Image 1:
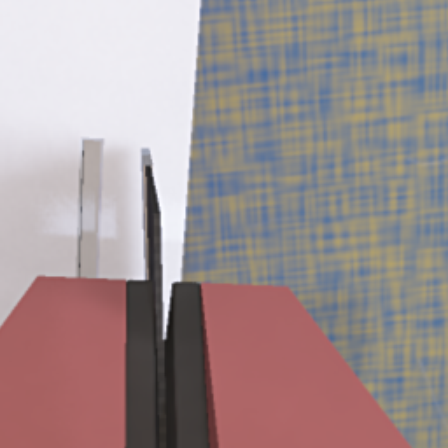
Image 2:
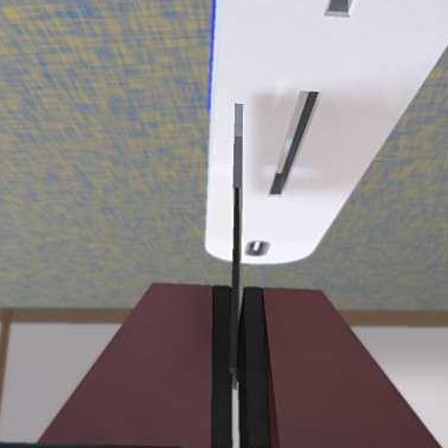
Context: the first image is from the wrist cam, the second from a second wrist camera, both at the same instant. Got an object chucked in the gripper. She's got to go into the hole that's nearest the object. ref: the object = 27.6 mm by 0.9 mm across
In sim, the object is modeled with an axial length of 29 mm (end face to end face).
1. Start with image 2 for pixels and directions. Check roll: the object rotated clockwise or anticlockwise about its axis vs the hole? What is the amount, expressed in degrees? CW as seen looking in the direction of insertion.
anticlockwise, 5°

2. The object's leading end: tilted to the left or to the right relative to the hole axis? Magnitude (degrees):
0°

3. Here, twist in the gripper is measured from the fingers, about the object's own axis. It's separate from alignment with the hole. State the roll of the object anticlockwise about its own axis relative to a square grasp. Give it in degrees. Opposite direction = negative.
5

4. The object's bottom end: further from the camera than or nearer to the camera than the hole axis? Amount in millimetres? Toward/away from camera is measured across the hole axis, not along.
nearer, 0.5 mm

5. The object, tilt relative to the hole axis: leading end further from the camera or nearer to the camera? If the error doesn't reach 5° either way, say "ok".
ok

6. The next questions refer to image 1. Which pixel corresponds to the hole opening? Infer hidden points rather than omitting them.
(87, 270)

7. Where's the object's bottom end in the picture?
(148, 274)

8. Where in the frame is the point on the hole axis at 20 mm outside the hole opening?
(80, 337)

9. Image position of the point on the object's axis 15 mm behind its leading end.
(154, 322)

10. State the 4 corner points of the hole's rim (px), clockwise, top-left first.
(82, 140), (100, 141), (91, 388), (75, 388)

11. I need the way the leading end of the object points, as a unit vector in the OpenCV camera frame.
[-0.04, -0.32, 0.94]

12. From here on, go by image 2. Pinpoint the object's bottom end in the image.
(239, 161)

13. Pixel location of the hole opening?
(289, 153)

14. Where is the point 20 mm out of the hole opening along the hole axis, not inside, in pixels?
(289, 299)

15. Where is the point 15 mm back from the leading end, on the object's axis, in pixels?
(236, 269)

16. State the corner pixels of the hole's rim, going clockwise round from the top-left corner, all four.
(302, 92), (319, 93), (281, 196), (269, 195)

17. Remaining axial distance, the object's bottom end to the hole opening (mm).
1.3 mm

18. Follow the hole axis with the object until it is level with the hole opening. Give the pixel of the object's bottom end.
(239, 151)

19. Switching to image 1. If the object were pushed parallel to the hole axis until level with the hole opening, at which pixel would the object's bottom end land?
(148, 270)

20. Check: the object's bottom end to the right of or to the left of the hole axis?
right
